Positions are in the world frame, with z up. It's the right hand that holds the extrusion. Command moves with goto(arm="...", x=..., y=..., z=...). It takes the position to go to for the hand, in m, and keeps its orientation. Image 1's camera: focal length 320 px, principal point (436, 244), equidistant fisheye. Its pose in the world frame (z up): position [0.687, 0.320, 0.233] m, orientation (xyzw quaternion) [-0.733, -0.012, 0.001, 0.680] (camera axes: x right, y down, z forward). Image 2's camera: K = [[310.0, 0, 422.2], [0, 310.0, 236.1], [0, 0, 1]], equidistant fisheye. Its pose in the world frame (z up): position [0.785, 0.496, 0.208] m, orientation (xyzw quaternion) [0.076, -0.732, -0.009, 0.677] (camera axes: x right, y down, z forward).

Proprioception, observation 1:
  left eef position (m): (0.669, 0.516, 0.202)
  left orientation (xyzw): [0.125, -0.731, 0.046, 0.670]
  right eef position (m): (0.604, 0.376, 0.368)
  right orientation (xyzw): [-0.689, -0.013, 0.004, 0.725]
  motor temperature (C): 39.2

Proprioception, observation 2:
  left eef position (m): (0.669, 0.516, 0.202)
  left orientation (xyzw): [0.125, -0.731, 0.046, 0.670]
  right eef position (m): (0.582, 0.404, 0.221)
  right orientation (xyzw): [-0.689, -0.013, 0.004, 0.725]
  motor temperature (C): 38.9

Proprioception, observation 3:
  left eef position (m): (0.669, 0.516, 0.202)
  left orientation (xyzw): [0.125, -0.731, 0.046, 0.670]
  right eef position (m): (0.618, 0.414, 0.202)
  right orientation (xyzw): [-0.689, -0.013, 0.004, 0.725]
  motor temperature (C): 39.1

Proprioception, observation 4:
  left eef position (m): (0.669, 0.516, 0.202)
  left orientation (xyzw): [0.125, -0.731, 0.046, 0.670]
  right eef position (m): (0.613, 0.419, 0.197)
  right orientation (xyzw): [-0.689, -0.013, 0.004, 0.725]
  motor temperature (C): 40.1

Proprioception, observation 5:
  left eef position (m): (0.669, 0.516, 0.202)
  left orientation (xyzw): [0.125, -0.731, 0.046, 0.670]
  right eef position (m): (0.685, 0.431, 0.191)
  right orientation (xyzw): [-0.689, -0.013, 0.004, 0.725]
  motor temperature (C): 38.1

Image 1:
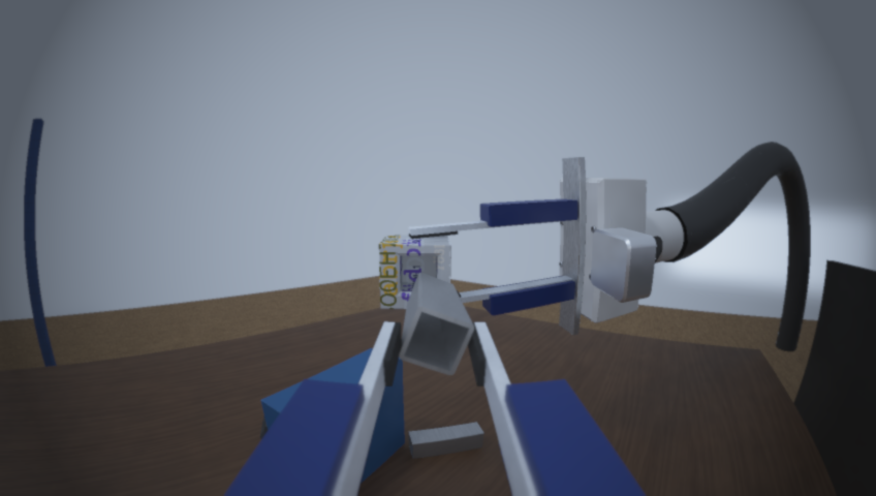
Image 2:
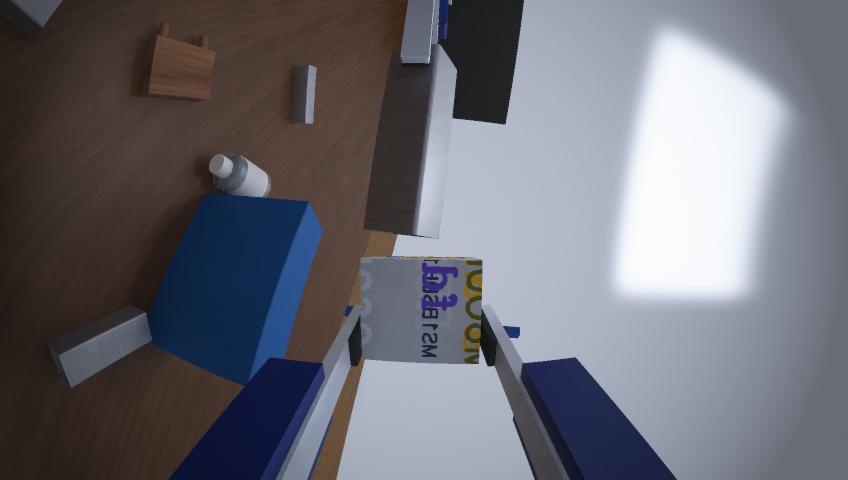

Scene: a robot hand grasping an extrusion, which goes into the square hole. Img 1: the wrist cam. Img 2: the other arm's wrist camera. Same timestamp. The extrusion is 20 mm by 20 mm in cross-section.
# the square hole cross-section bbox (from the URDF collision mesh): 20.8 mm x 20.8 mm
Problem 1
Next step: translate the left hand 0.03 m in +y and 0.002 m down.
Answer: goto(arm="left", x=0.669, y=0.546, z=0.200)
